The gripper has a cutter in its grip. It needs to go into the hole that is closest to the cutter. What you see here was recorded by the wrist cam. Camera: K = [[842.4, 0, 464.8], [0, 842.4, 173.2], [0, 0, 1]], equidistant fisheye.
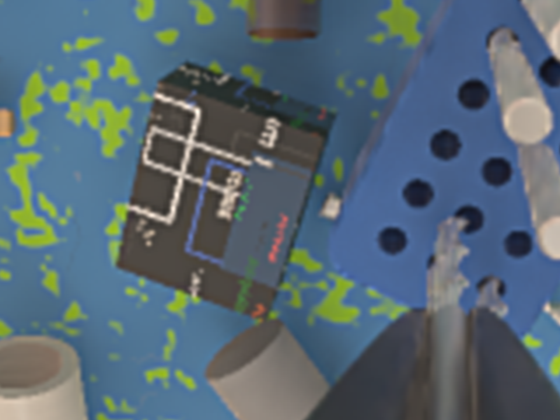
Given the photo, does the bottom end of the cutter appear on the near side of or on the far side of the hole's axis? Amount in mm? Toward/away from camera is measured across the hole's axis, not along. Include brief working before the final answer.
Leading end at (452, 224), hole at (468, 219)
Gap along the axis ≈ 2.0 mm
Pushed straight in, it lands at (452, 221)
Its miss has a component of 1.5 px to the far side
Scale that way ≈ 4.5 px/mm
Offset = 1.5 / 4.5 = 0.3 mm
Final answer: 0.3 mm to the far side

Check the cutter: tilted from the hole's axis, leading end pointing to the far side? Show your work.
Leading end at (452, 224)
50 mm back along its center line: (449, 338)
If it were straight, that would be at (450, 348)
The difference has a component of 10.2 px to the near side
At about 5.76 px/mm, that's 10.2 / 5.76 = 1.8 mm
Its tail end leans asin(1.8 / 50) = 2° that way, so its leading end points to the far side
Final answer: Yes

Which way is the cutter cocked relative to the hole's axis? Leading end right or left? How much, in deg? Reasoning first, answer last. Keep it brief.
Leading end at (452, 224)
50 mm back along its center line: (449, 338)
If it were straight, that would be at (450, 348)
The difference has a component of 1.1 px left
At about 6.7 px/mm, that's 1.1 / 6.7 = 0.2 mm
Its tail end leans asin(0.2 / 50) = 0° that way
Final answer: 0°
